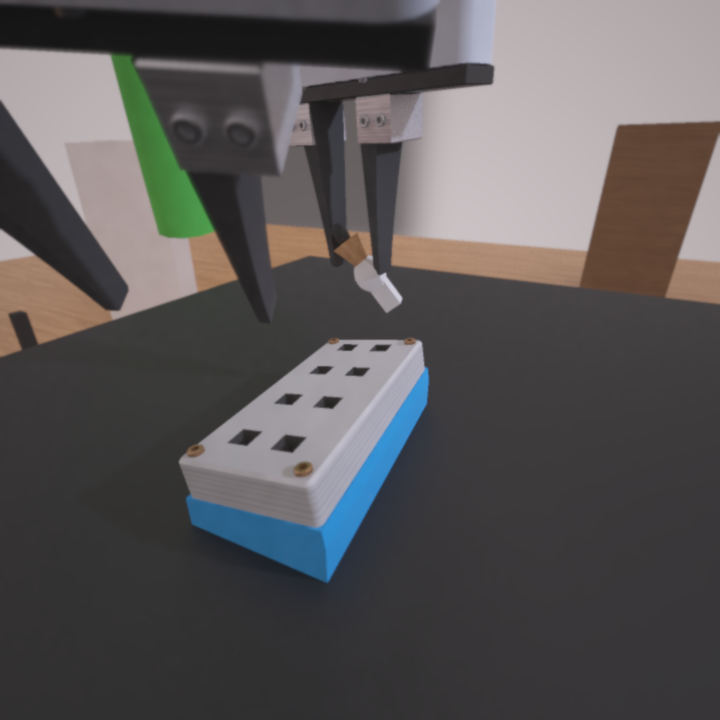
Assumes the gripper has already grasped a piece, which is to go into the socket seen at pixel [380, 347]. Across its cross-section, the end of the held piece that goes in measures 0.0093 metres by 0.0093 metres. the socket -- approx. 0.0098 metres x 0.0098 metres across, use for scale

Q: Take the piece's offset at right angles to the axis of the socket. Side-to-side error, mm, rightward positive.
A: 10.6 mm

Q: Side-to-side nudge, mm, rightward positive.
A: -10.6 mm

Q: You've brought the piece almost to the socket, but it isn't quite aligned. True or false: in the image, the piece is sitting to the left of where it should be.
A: False

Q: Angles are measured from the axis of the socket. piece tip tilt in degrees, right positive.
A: 29

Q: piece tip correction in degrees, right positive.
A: -29

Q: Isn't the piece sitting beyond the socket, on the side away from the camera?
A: Yes

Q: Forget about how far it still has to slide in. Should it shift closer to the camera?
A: Yes

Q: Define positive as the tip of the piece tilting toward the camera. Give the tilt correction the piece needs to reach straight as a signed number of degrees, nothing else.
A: -4

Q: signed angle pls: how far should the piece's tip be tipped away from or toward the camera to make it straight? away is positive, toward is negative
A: +4°
